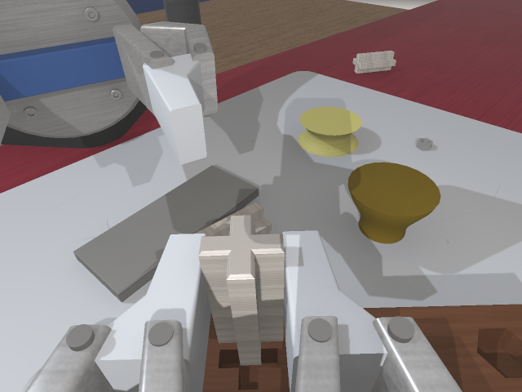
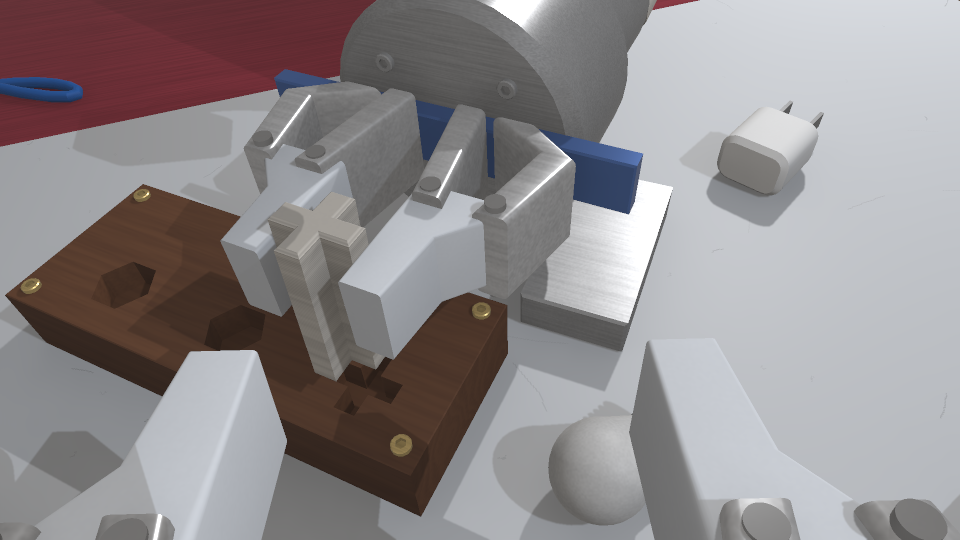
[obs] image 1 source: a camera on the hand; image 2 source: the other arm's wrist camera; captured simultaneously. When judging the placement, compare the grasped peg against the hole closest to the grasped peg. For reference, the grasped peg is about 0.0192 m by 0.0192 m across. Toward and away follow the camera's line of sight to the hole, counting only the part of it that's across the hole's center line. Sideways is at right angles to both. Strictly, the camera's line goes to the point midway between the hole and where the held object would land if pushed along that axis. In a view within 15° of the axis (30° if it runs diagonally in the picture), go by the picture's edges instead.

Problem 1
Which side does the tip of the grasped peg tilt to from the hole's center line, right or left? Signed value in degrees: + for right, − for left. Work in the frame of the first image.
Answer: 1.0
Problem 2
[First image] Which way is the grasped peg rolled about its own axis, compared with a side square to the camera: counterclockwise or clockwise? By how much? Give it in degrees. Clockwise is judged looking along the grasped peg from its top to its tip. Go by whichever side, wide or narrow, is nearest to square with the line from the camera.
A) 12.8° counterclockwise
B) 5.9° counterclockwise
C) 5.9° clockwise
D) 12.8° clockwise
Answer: C
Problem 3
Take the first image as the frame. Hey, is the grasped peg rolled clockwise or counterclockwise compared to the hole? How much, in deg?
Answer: 0.0°
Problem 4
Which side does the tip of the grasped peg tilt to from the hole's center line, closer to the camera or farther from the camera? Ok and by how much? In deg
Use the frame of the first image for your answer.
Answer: Farther, 1.2°
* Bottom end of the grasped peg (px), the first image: (251, 334)
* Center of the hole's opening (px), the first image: (248, 358)
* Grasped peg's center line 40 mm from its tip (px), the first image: (241, 247)
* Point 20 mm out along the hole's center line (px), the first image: (245, 325)
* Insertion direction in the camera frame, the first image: [0.02, 0.78, 0.63]
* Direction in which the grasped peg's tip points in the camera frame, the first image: [0.04, 0.76, 0.64]
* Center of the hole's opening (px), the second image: (364, 381)
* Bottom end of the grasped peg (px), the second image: (348, 348)
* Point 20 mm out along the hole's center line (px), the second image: (350, 334)
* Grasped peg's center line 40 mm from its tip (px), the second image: (316, 227)
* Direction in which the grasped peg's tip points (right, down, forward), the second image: [0.01, 0.69, 0.72]
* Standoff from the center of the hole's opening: 14 mm
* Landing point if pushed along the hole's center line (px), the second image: (358, 381)
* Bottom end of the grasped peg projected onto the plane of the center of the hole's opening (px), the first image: (252, 356)
